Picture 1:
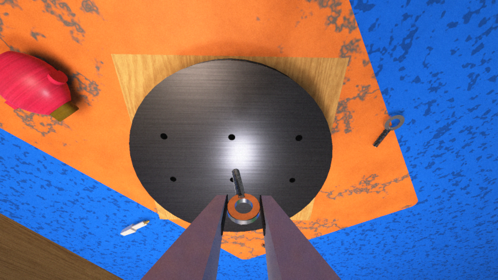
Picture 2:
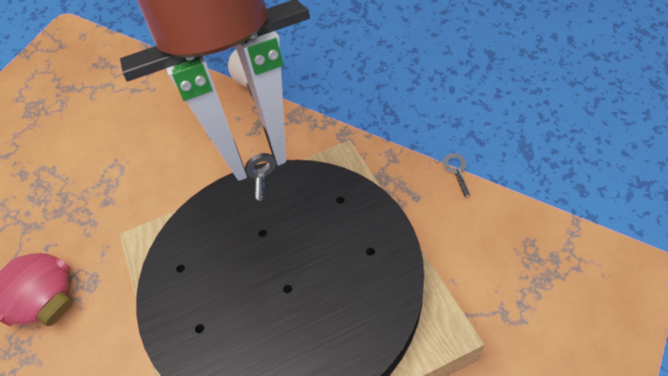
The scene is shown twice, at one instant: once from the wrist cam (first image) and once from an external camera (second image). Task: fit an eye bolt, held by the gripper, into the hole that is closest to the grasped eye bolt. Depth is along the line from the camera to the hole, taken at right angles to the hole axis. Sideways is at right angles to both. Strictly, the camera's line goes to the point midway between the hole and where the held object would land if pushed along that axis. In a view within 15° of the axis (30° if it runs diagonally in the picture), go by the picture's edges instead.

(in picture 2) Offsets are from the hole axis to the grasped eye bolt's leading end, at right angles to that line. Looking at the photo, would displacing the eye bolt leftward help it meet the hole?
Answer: Yes
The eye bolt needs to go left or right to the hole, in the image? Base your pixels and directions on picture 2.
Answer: Left
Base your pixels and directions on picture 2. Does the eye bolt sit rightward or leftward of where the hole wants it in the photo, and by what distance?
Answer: Rightward, 6.7 mm
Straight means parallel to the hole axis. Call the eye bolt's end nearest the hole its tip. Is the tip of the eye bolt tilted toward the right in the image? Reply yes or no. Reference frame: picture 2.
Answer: no
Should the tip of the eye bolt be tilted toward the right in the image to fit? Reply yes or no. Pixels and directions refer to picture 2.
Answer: yes
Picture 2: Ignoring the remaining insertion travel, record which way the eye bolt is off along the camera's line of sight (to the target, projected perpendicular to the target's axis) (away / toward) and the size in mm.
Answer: Toward, 4.2 mm
